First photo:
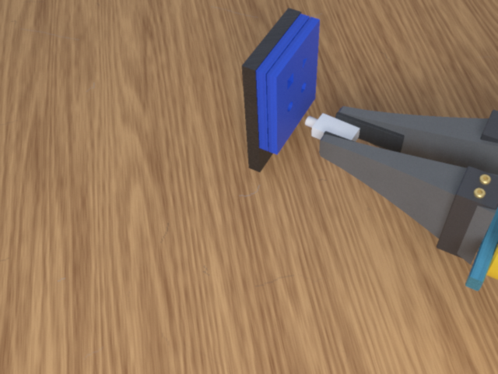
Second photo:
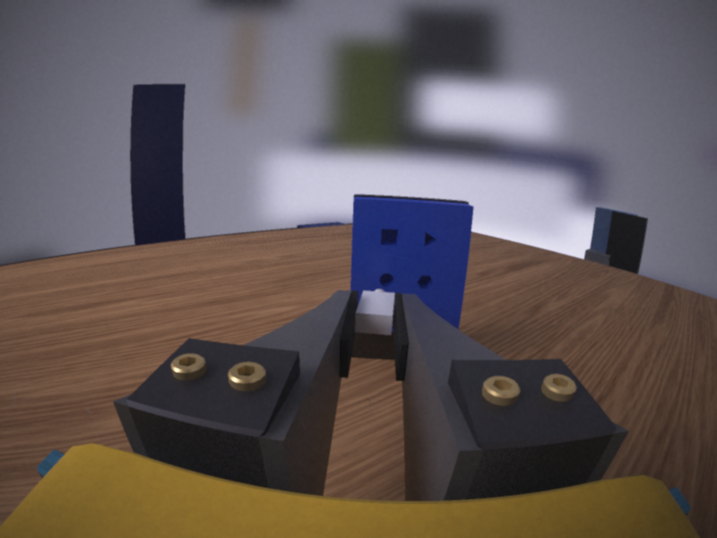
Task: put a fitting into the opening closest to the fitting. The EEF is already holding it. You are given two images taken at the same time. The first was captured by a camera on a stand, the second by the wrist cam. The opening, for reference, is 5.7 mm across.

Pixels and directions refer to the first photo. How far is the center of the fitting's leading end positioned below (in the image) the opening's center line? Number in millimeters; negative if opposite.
3.6

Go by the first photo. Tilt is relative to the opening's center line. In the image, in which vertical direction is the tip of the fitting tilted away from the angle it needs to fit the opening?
Up

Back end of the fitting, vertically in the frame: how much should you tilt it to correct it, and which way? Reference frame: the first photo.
3°, up

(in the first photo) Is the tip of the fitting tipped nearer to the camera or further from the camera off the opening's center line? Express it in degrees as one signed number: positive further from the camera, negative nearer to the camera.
3

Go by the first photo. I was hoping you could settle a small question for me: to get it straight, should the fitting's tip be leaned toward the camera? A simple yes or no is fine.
Yes
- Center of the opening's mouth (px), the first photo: (290, 106)
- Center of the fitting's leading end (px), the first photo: (307, 120)
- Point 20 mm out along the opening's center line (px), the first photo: (325, 119)
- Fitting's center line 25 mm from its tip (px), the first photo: (351, 139)
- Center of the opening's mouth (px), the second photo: (386, 280)
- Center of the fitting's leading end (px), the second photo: (379, 295)
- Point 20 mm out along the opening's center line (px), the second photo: (387, 297)
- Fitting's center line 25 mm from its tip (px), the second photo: (373, 322)
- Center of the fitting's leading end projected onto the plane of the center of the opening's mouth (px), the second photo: (379, 285)
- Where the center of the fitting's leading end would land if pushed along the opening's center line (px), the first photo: (287, 113)
